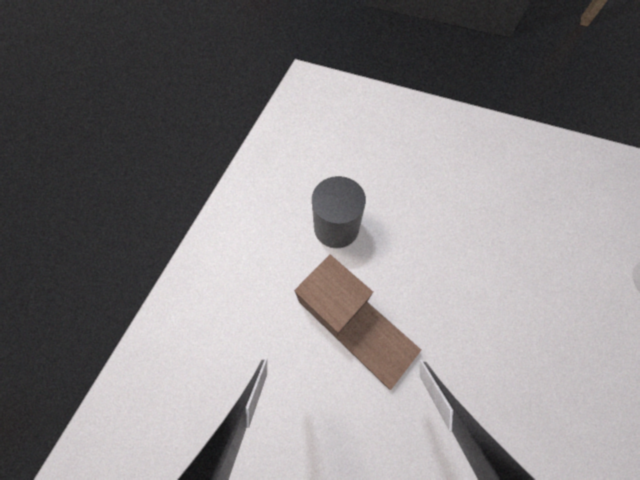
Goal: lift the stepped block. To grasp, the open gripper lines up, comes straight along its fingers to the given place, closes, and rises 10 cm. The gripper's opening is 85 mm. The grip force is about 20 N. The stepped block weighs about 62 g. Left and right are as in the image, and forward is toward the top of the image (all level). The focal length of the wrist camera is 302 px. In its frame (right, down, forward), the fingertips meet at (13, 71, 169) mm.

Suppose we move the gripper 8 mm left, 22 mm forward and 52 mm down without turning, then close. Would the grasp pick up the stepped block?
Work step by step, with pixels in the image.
Open fingertips: (271, 335) and (384, 336)
Their height above the table: 32 mm
Way in: clear.
The fingers overlap it by 5 mm from their tips.
They only catch its edge, so the first finger pushes it aside.
Answer: No

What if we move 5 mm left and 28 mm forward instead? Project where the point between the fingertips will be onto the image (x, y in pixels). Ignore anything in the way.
(333, 315)
